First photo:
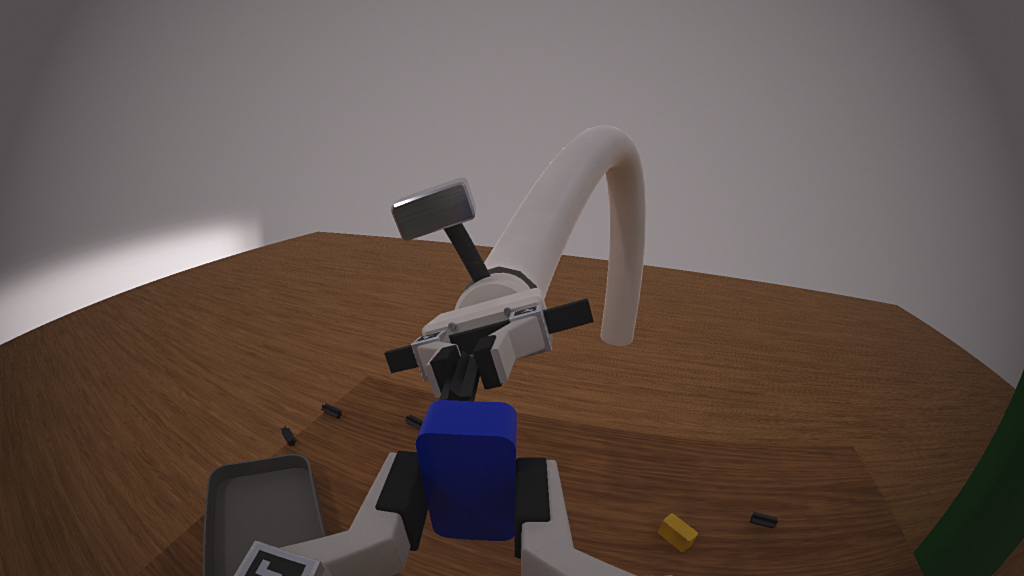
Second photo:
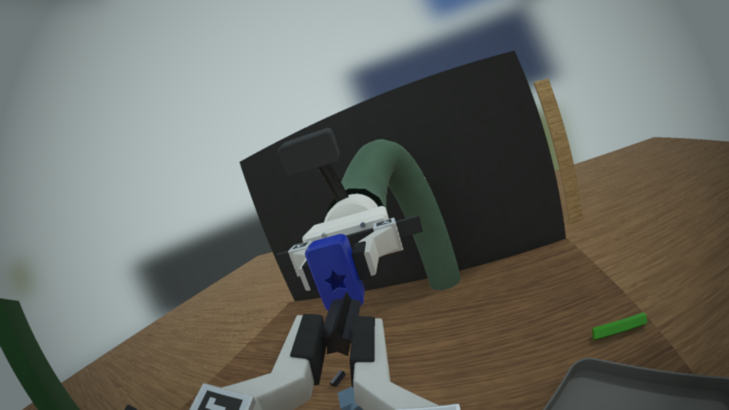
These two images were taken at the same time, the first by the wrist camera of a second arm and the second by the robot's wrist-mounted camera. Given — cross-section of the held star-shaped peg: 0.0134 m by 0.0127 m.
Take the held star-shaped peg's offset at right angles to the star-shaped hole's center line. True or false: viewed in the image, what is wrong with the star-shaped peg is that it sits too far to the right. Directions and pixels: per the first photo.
False

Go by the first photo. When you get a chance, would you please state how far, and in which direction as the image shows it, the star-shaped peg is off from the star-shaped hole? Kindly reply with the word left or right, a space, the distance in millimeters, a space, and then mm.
left 9.5 mm

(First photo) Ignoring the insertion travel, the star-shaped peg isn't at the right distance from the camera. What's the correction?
Bring it closer to the camera.

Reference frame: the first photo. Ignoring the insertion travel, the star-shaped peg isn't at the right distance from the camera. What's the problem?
It's too far from the camera.

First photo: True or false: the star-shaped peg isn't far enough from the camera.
False
